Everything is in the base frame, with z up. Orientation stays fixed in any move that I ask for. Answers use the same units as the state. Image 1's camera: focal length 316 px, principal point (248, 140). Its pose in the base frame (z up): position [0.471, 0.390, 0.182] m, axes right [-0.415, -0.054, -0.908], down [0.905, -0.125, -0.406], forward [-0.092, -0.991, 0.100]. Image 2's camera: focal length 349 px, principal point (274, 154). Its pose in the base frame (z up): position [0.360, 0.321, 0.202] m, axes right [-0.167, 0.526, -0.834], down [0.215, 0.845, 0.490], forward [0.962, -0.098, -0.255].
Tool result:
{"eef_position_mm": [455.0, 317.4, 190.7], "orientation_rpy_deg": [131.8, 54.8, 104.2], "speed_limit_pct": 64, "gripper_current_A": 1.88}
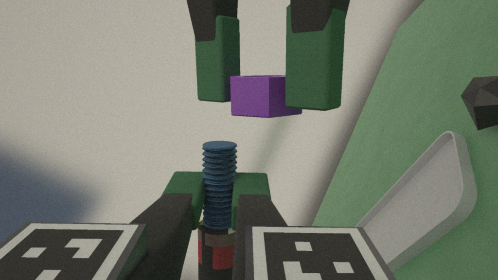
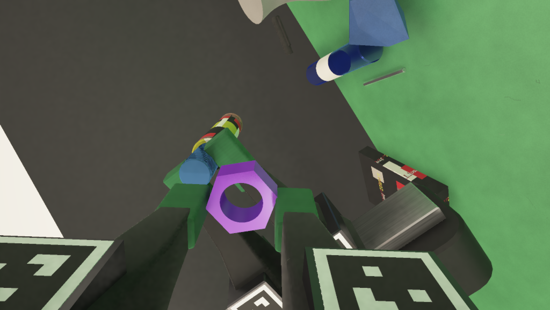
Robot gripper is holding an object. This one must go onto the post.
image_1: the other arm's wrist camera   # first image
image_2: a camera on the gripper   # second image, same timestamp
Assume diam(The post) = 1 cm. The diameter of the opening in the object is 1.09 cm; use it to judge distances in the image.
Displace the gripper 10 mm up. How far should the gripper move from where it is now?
[0.0, 0.0, 10.0]
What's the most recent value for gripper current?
1.88 A
